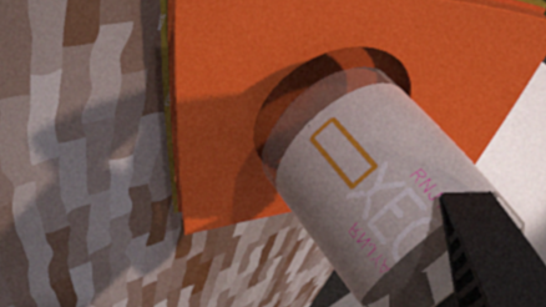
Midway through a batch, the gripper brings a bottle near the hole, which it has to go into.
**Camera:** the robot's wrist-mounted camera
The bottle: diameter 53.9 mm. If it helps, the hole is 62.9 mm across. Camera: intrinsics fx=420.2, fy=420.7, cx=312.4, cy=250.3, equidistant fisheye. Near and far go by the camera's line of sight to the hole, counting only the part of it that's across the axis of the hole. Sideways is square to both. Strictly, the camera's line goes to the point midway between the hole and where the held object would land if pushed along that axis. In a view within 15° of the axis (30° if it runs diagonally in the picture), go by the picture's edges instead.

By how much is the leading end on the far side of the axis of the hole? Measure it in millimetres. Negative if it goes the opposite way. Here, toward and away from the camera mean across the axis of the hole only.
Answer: -6.3

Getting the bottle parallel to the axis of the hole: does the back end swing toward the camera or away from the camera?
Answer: Toward

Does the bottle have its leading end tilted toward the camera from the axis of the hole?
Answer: Yes

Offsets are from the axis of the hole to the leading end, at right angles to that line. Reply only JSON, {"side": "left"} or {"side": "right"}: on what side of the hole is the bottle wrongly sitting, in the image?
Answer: {"side": "left"}

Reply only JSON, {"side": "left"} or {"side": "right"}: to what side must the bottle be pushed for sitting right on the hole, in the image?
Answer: {"side": "right"}

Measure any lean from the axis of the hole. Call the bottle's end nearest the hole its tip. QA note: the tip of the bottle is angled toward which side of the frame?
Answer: Left

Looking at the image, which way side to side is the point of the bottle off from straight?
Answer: Left

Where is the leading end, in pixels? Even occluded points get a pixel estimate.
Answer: (326, 126)

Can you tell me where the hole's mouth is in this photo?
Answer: (336, 118)

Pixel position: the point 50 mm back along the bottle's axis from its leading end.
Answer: (421, 237)

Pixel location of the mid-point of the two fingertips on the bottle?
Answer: (431, 242)

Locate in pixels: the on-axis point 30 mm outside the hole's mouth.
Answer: (373, 179)

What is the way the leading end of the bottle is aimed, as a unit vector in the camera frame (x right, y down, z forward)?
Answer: [-0.56, -0.77, 0.30]

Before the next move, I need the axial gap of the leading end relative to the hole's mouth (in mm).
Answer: 6.0 mm

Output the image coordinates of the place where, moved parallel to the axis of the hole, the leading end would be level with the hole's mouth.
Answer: (320, 115)
